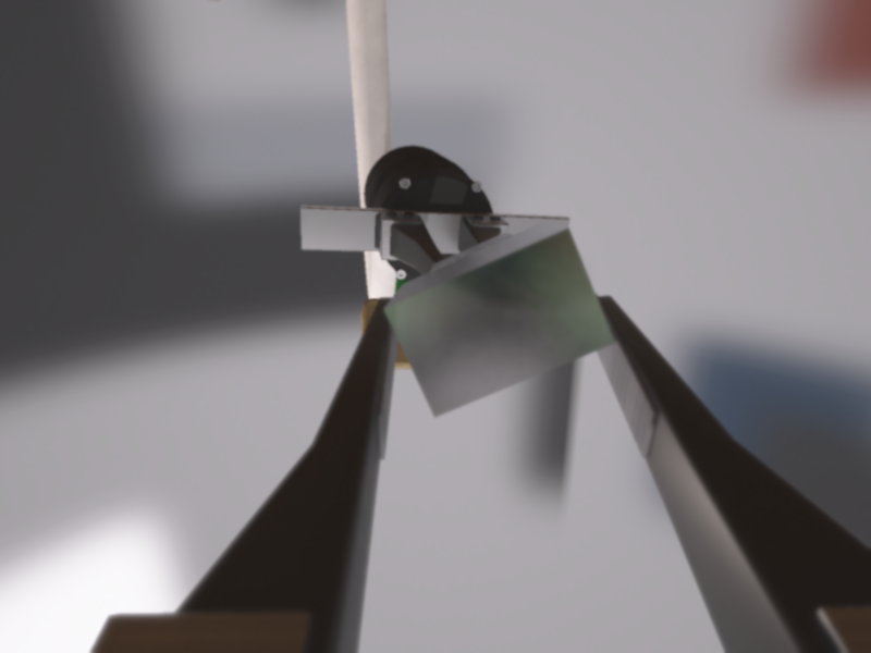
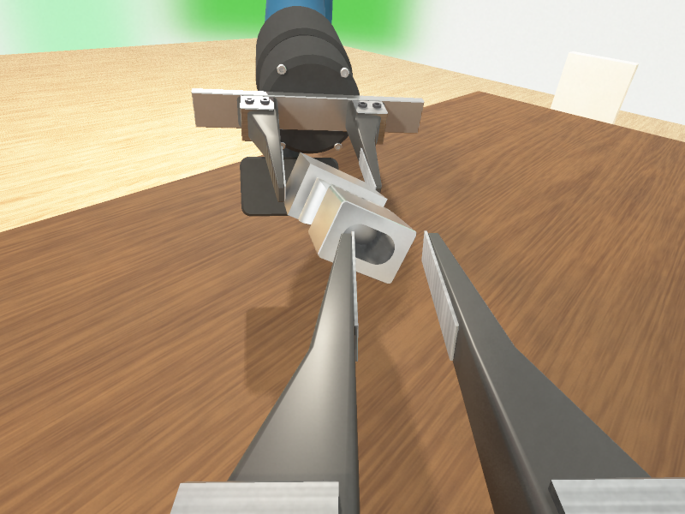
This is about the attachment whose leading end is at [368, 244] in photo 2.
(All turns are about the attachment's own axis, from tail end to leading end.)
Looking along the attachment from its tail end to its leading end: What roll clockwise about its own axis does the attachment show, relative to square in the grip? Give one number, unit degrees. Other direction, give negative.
-24
